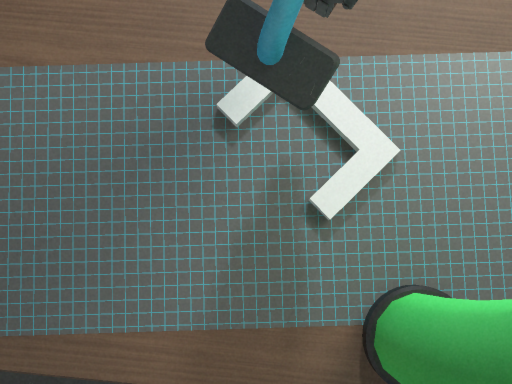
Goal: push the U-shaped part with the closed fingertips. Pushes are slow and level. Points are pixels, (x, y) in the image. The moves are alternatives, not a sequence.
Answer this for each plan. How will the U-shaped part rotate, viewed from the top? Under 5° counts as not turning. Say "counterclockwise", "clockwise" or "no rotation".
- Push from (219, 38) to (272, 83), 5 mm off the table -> no rotation
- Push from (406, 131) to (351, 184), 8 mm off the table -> clockwise
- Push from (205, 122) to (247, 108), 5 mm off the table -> clockwise
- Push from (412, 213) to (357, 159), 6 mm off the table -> no rotation
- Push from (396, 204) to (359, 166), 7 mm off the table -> no rotation
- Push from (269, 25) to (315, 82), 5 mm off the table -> clockwise
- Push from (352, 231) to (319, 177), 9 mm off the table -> clockwise
